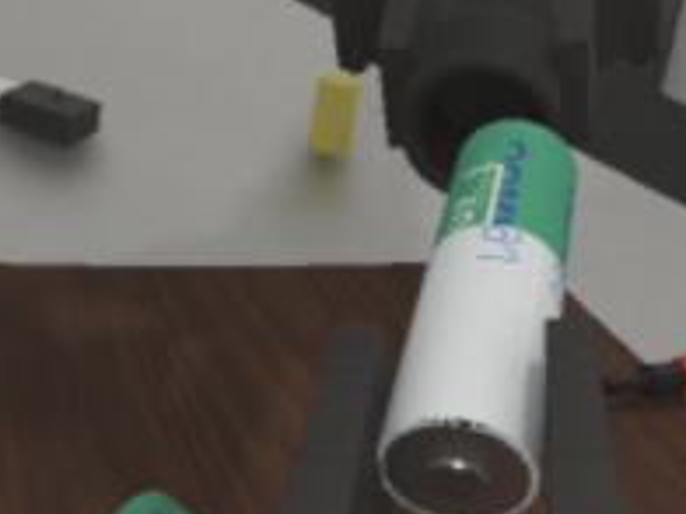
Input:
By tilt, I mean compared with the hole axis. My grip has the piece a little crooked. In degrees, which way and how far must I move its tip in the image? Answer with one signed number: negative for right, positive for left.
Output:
5°
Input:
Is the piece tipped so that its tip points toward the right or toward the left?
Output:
Its tip points toward the right.
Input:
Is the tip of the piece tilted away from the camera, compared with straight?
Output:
No
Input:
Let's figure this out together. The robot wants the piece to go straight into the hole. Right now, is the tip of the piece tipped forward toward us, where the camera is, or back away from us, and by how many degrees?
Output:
Forward toward us, 3 degrees.
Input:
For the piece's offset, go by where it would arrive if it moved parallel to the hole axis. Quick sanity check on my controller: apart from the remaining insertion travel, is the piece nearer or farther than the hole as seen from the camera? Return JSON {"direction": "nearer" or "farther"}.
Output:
{"direction": "nearer"}
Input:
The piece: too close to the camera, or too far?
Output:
Too close
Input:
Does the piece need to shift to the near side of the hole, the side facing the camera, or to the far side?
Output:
far
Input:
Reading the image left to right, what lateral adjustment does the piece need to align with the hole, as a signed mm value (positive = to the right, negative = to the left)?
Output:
-7.3 mm
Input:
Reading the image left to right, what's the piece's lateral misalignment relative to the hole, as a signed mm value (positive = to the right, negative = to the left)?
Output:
+7.3 mm
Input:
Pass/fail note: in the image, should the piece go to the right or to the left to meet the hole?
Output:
To the left
